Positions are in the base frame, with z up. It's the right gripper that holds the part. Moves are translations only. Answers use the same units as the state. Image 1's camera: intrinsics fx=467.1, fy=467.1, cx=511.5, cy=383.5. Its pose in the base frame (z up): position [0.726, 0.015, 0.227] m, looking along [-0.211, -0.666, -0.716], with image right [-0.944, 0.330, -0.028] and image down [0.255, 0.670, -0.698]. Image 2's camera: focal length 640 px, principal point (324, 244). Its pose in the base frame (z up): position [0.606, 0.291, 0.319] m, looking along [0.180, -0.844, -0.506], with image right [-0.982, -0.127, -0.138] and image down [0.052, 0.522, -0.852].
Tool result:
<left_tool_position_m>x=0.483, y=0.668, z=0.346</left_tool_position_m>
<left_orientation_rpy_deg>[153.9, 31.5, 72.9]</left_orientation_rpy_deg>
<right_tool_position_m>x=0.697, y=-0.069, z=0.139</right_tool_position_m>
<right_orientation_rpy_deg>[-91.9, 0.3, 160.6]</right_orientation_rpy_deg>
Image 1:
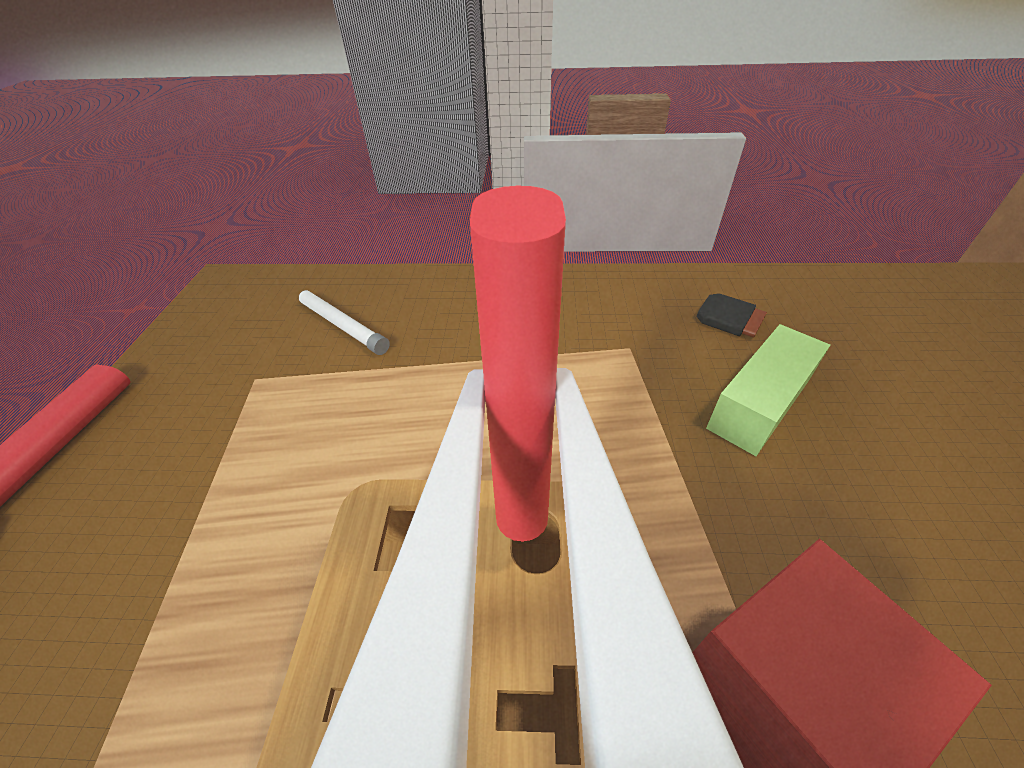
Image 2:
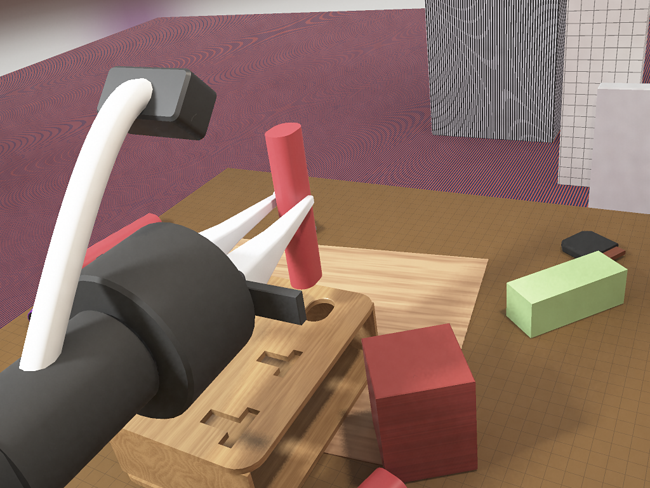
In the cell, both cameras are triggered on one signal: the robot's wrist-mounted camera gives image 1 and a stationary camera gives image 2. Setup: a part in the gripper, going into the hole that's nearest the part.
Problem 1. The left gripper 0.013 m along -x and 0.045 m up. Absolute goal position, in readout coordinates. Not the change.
x=0.470, y=0.668, z=0.391
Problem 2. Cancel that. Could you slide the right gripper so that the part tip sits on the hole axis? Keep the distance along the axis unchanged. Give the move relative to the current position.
x=-0.005, y=0.002, z=0.000
